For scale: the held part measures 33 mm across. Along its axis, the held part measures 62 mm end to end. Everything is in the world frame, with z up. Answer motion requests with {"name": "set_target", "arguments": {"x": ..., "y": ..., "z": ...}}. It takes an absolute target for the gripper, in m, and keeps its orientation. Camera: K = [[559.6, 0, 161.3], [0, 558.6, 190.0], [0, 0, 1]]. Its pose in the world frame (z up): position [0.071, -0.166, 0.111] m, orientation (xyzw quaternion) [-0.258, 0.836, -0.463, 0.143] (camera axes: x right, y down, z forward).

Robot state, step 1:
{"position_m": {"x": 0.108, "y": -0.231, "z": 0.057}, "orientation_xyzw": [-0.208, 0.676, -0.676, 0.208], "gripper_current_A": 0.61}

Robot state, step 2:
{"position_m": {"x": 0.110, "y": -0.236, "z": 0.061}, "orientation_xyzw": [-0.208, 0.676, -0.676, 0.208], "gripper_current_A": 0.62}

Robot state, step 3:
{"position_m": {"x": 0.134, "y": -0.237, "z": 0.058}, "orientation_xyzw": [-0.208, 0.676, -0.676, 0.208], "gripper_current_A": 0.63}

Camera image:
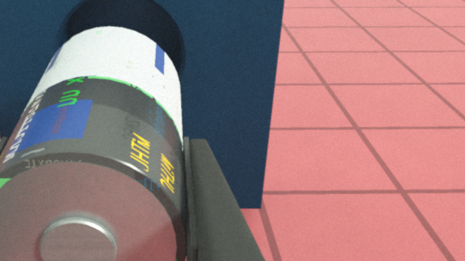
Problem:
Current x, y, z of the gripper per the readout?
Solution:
{"x": 0.134, "y": -0.237, "z": 0.058}
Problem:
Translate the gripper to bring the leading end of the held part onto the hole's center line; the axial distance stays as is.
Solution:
{"name": "set_target", "arguments": {"x": 0.134, "y": -0.237, "z": 0.058}}
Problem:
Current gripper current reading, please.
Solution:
0.63 A
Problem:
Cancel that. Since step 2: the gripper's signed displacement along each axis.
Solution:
{"x": 0.024, "y": -0.001, "z": -0.003}
